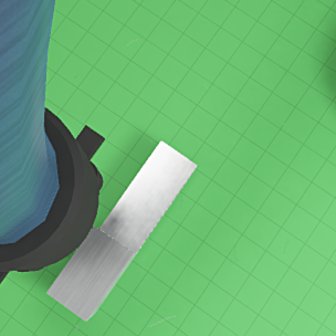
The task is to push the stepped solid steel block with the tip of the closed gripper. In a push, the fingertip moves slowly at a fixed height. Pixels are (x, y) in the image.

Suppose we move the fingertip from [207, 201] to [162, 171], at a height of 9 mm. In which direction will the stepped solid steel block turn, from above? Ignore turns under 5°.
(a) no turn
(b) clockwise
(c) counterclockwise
c

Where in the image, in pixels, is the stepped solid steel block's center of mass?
[113, 246]

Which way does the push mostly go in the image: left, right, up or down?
left
